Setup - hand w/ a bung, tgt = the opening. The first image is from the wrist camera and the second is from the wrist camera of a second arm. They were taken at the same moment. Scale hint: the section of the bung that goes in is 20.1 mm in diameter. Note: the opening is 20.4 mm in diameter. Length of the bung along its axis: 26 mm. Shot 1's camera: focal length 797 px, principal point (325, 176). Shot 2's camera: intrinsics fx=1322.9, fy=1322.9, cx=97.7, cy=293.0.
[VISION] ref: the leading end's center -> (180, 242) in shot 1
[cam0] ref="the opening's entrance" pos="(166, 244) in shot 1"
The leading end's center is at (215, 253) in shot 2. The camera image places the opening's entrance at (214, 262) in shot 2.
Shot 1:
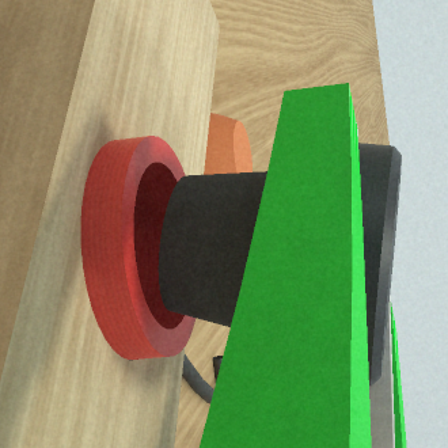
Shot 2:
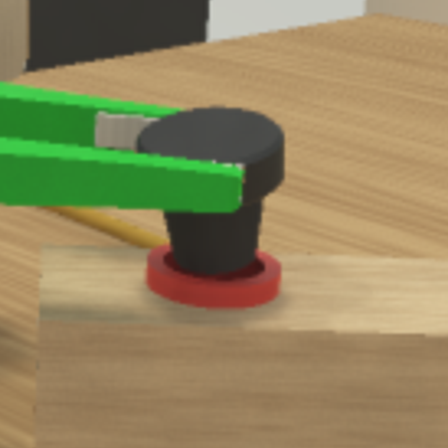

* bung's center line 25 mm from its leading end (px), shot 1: (385, 264)
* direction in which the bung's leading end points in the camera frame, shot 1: [-0.99, -0.09, 0.10]
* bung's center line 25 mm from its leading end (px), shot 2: (209, 137)
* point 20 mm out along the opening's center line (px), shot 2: (222, 165)
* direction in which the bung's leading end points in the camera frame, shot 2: [0.09, 0.86, 0.50]
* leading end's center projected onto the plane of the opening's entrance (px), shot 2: (214, 262)
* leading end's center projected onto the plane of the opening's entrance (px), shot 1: (166, 244)
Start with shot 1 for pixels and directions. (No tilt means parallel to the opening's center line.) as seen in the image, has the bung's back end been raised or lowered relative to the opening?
it's been lowered.
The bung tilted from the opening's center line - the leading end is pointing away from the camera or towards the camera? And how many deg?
towards, 2.7 degrees
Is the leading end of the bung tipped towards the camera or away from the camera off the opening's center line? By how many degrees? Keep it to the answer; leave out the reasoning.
towards, 2.7 degrees
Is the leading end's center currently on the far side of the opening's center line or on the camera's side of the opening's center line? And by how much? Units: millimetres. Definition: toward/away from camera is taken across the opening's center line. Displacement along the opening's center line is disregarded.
camera's side, 0.1 mm
